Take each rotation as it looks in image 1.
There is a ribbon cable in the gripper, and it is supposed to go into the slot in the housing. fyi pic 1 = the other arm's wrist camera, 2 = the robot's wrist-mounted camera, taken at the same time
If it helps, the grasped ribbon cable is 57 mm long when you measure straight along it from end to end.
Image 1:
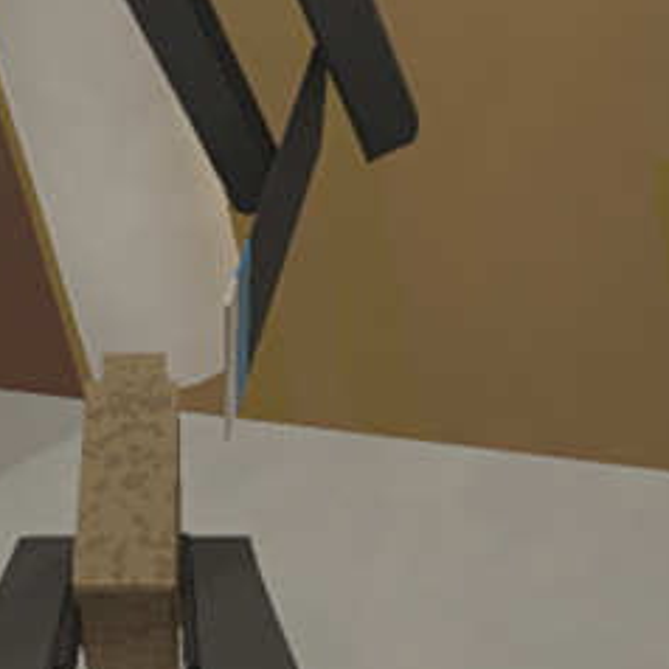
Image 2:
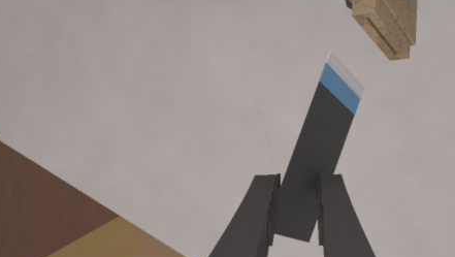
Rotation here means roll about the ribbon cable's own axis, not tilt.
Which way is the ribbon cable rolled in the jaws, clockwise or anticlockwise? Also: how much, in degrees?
28° clockwise
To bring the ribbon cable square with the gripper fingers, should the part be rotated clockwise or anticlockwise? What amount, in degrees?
28° anticlockwise
